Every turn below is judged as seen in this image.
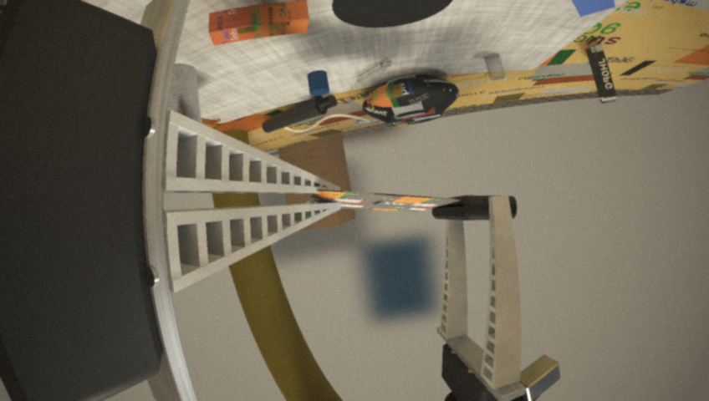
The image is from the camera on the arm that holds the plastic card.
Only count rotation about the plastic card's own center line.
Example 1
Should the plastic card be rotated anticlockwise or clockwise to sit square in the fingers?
Clockwise
